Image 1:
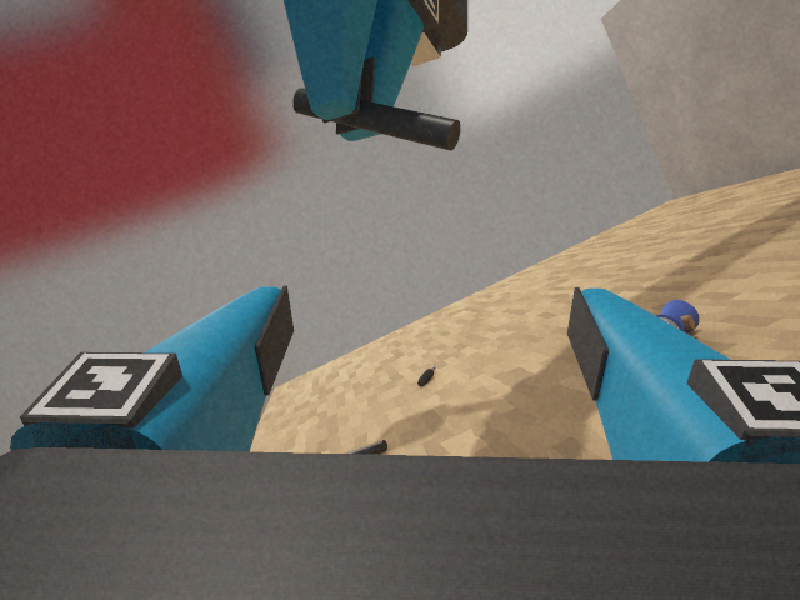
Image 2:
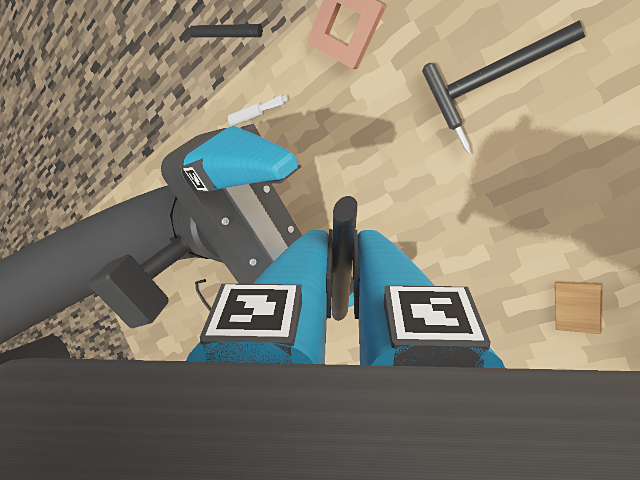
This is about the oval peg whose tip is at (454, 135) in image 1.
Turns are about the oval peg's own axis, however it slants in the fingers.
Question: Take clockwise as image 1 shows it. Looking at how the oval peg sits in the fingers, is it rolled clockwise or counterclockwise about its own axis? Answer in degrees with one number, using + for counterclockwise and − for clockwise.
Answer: 20
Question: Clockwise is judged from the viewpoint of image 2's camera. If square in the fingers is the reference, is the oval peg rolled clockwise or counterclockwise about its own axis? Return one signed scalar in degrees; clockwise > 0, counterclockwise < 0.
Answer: 20
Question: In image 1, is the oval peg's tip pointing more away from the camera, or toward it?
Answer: toward
